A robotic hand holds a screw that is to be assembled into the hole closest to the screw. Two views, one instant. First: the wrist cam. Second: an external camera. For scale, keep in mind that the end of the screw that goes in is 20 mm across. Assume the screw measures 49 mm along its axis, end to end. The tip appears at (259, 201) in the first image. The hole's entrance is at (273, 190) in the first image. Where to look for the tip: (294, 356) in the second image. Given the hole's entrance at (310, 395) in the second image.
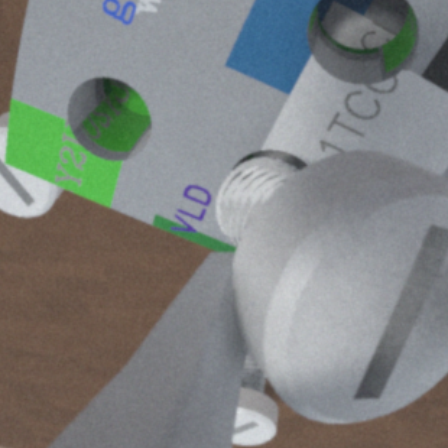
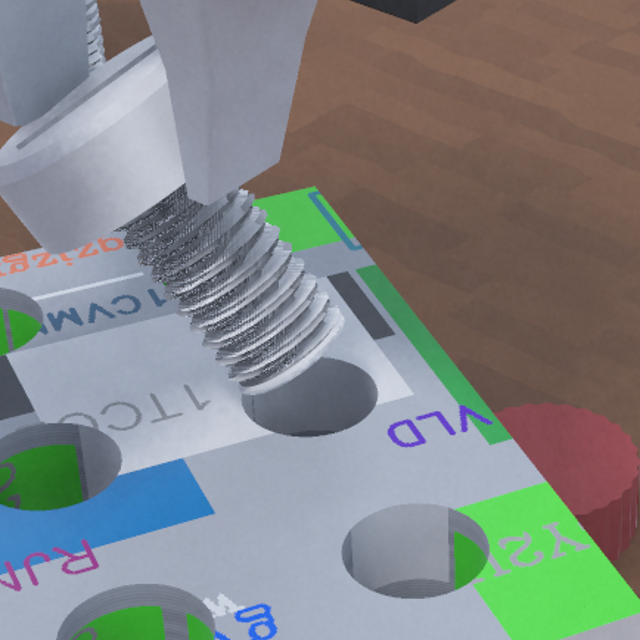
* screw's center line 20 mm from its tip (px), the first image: (303, 236)
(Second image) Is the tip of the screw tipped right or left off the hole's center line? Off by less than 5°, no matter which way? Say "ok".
right
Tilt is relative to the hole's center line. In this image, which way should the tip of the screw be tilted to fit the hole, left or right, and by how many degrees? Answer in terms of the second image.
Left, 32 degrees
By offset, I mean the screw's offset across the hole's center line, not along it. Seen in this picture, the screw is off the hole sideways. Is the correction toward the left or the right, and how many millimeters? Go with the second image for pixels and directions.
Toward the right, 2.0 mm
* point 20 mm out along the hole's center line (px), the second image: (303, 289)
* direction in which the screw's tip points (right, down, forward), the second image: [0.52, 0.75, 0.41]
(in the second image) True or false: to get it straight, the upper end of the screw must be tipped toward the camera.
True
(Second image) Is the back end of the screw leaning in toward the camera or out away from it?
away
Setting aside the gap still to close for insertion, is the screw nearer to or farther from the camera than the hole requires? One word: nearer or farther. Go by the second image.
nearer
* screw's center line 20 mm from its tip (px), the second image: (214, 253)
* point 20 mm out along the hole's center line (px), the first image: (259, 246)
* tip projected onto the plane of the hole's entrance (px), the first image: (267, 175)
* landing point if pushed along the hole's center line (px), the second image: (297, 411)
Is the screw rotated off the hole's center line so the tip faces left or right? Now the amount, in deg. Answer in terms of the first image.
27° left
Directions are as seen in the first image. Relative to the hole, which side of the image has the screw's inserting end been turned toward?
Left
